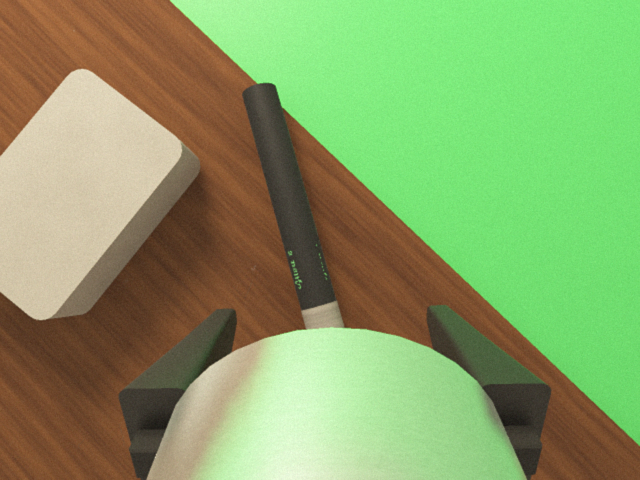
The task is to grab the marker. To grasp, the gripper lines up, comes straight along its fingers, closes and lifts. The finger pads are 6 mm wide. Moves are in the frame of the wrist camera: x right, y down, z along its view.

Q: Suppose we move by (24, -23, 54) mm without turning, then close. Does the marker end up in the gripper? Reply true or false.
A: false

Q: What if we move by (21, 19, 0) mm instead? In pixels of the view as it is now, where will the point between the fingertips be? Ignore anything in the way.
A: (397, 376)

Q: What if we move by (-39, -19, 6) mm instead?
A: (212, 255)

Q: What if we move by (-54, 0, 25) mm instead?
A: (184, 303)
